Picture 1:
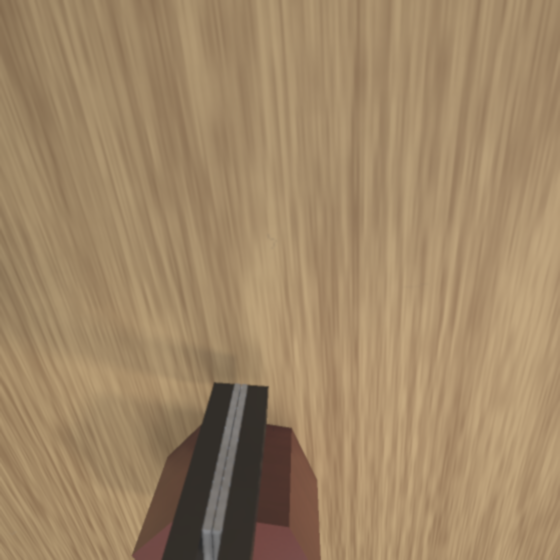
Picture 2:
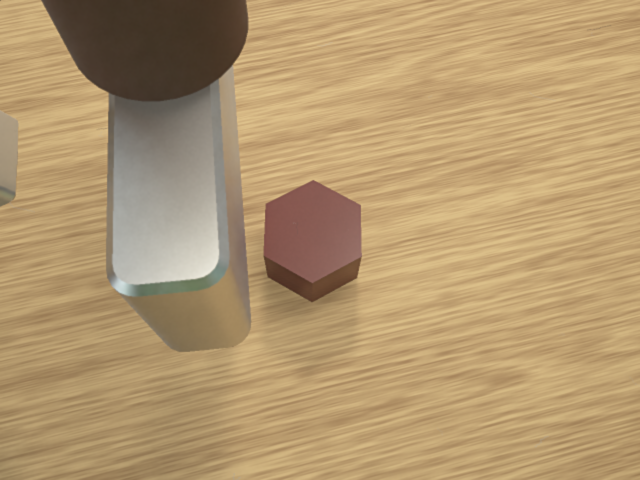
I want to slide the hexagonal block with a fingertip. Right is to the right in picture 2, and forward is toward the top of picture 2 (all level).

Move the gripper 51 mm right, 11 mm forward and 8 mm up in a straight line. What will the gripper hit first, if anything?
The hexagonal block
